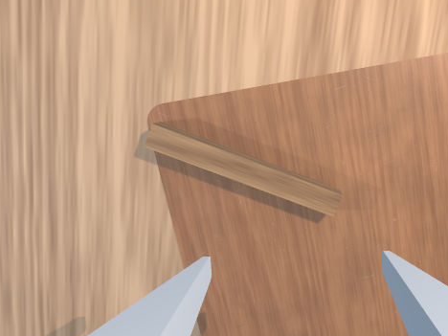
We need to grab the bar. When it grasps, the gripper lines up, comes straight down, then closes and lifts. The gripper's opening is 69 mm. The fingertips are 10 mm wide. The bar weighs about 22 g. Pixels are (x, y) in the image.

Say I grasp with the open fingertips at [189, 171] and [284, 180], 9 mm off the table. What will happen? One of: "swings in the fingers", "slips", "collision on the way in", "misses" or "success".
collision on the way in
